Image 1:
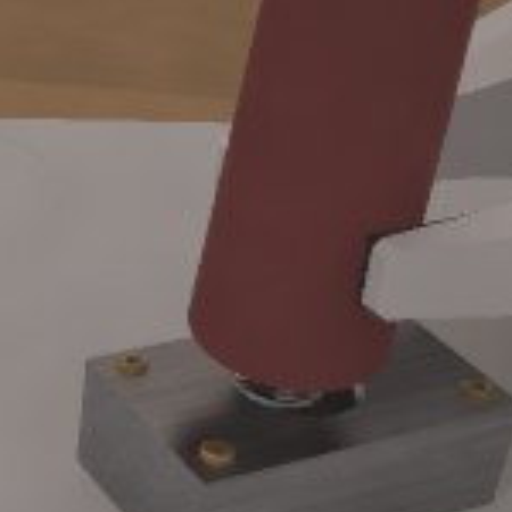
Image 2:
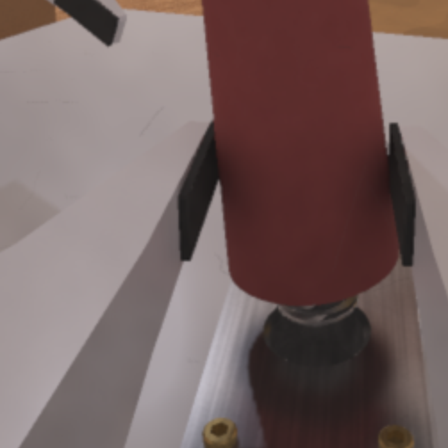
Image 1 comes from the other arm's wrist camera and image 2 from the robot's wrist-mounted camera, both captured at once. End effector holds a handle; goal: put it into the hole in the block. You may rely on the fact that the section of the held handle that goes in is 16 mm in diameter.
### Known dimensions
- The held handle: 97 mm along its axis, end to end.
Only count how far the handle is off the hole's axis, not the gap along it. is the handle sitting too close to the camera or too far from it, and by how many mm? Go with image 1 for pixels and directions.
too close to the camera, 3.6 mm

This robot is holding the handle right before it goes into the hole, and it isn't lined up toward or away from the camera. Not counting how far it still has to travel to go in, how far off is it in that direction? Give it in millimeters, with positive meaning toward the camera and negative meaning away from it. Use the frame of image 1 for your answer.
+3.6 mm

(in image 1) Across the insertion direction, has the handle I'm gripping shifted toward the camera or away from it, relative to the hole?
It has shifted toward the camera.

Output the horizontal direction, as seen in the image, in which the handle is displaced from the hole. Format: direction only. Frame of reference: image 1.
left

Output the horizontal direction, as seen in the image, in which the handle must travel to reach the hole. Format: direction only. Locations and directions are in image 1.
right

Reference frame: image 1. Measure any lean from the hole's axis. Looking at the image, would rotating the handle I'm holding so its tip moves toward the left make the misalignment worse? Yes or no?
Yes

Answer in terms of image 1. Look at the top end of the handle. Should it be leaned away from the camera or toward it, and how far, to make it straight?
Away from the camera, 5 degrees

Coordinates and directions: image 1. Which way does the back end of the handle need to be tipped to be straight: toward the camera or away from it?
The back end needs to be tipped away from the camera.

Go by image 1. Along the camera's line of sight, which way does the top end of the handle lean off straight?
Toward the camera
